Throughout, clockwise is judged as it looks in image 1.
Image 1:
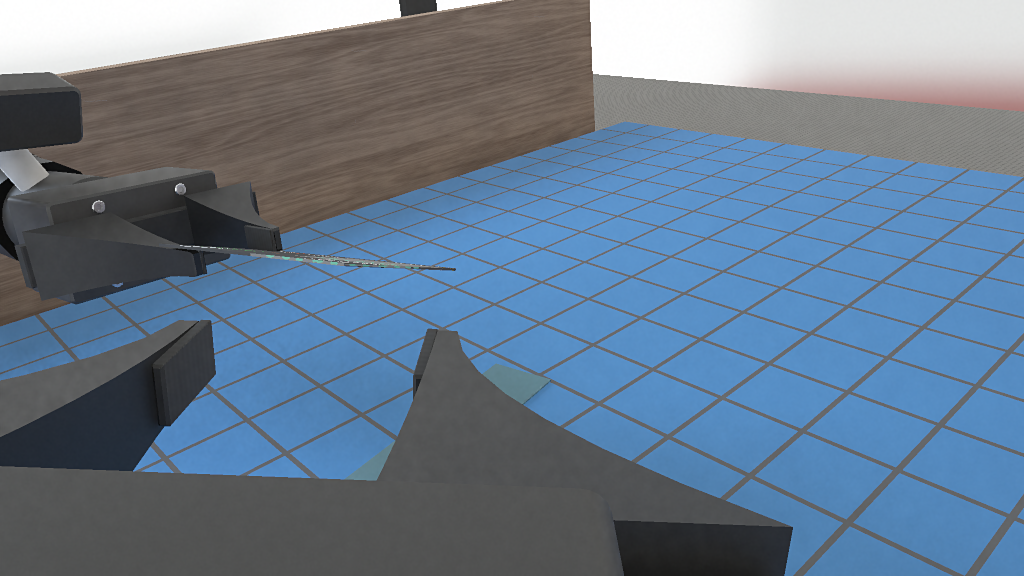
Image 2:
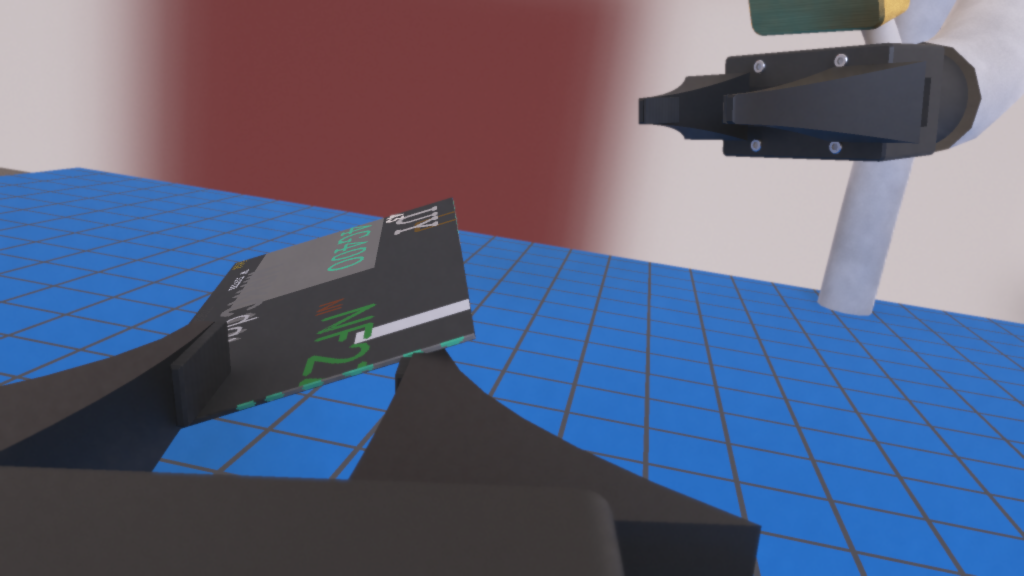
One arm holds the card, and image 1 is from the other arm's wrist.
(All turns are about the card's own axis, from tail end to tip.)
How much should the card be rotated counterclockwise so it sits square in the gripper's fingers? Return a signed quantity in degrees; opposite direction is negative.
18
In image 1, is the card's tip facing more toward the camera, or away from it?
toward
